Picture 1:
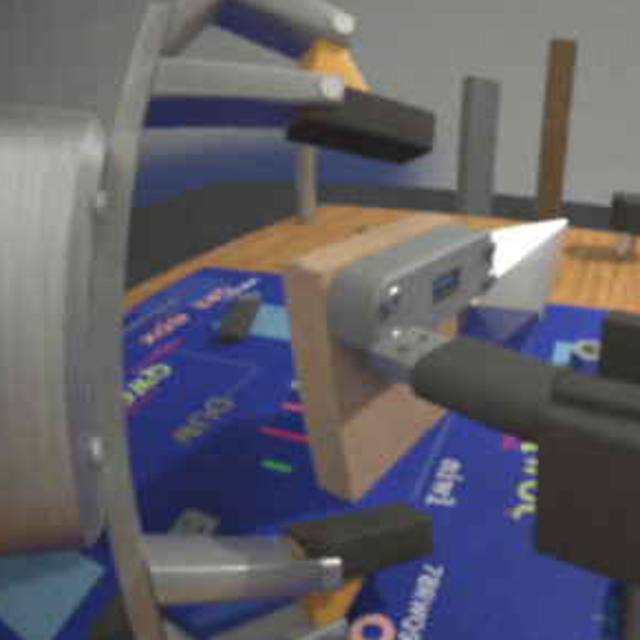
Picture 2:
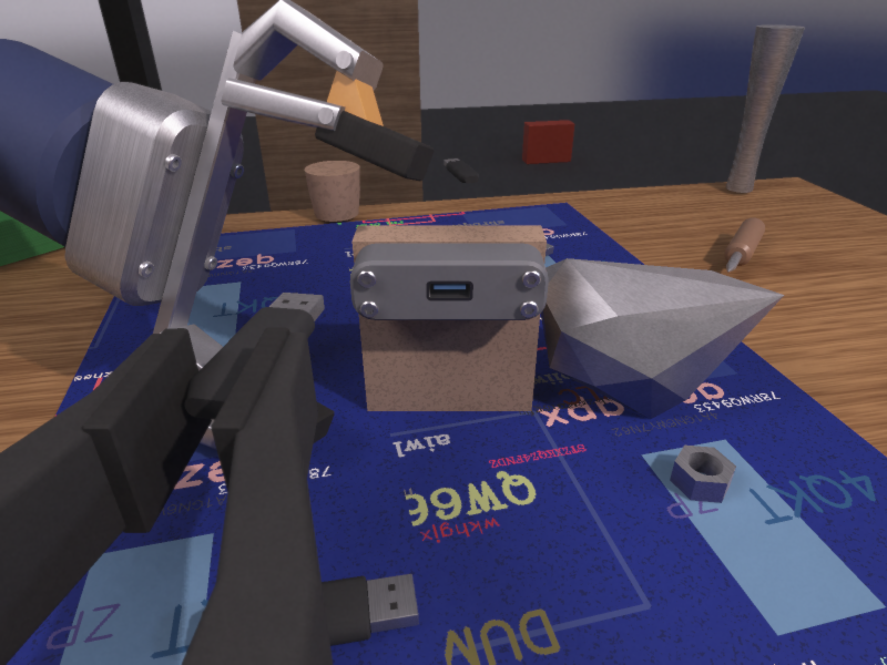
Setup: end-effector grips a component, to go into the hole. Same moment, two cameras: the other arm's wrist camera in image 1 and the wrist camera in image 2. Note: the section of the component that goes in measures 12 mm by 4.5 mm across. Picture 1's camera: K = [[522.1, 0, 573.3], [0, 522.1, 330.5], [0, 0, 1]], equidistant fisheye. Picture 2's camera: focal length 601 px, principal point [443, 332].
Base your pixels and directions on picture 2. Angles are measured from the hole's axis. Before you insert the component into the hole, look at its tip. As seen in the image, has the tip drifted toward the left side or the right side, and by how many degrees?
The right side, 10 degrees
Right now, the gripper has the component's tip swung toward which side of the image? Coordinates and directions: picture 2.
Right
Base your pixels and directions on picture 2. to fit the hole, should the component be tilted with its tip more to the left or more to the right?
left
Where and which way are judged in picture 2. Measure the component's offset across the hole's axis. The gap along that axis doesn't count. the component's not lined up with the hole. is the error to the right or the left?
to the left
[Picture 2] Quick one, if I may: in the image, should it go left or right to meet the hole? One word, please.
right
